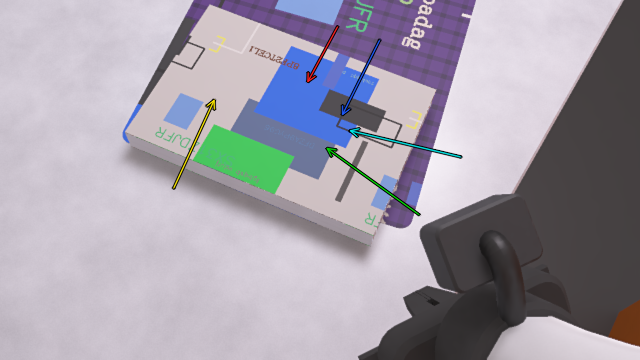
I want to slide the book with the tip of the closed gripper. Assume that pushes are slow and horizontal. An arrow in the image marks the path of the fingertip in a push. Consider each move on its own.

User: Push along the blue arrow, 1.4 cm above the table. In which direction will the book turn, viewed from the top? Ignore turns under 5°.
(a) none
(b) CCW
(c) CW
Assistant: c

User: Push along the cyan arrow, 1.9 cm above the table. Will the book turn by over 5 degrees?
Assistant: No

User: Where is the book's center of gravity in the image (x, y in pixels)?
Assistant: (284, 117)
